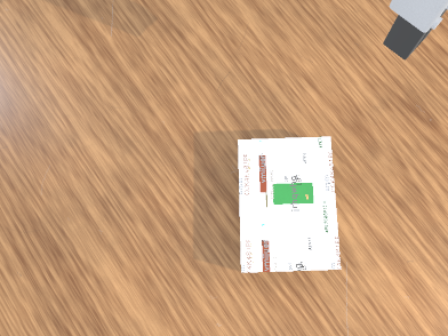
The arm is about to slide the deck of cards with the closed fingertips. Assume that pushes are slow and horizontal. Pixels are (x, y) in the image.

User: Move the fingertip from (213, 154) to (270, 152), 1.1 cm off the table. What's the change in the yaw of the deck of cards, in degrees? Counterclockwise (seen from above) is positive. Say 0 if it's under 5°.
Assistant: -27
